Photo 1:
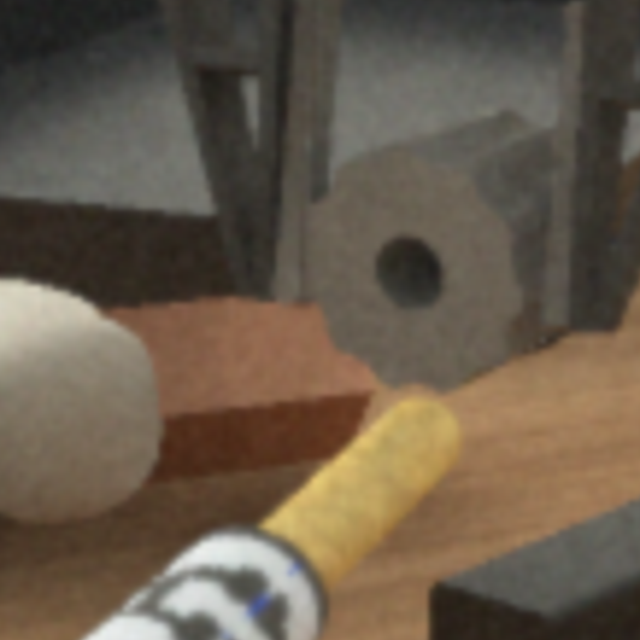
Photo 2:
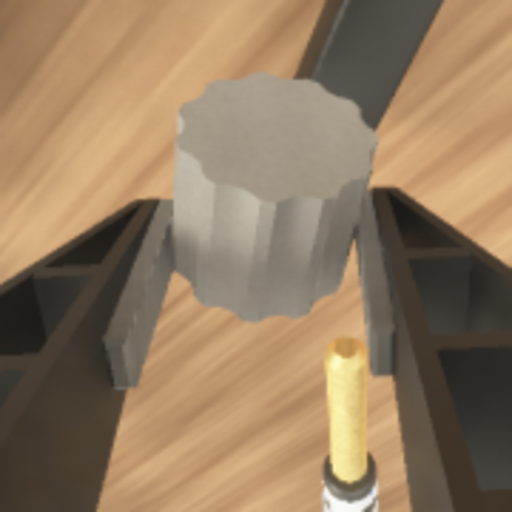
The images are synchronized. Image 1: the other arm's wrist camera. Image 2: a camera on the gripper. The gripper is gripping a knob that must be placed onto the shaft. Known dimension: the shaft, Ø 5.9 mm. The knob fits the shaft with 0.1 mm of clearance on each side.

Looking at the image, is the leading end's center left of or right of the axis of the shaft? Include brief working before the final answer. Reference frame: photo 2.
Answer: Leading end at (260, 249), shaft at (345, 348)
Gap along the axis ≈ 25.5 mm
Pushed straight on, it lands at (277, 379)
Its miss has a component of 70.3 px left
Scale that way ≈ 7.24 px/mm
Offset = 70.3 / 7.24 = 9.7 mm
So: Left

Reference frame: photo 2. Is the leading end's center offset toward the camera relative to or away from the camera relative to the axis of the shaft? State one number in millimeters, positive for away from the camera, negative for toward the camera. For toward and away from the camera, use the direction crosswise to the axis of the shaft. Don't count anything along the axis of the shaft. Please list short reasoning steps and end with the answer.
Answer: Photo 2: leading end at (260, 249), shaft at (345, 348)
Photo 1: leading end at (409, 273), shaft at (427, 432)
Let g be the gap along the axis, d the offset away from photo 2's camera, and s the offset to the right in photo 2
s ≈ -9.7 mm
In photo 2 it looks 11.0 mm out along the axis: 0.58 g + 0.81 d + 0.07 s = 11.0
In photo 1 it looks 7.8 mm out along the axis: 0.42 g - 0.7 d + 0.58 s = 7.8
Solving: g = 25.5 mm, d = -3.9 mm
So: -3.9

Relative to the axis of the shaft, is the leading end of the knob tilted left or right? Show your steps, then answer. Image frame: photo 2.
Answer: Leading end at (260, 249)
10 mm back along its center line: (270, 185)
If it were straight, that would be at (251, 183)
The difference has a component of 18.6 px right
At about 9.57 px/mm, that's 18.6 / 9.57 = 1.9 mm
Its rear end leans asin(1.9 / 10) = 11° that way, so its leading end points left
So: Left

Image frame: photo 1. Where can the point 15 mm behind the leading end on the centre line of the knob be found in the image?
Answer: (497, 230)

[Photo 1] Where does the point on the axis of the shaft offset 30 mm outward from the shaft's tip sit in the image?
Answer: (540, 325)

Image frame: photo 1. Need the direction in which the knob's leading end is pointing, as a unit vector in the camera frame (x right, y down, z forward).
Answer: [-0.39, 0.35, -0.85]

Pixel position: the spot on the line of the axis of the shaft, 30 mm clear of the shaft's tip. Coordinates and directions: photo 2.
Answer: (340, 189)

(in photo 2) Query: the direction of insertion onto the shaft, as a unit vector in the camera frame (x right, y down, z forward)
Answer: [0.04, 0.78, 0.62]

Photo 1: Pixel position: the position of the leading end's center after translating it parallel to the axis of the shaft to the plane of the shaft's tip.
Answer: (298, 359)
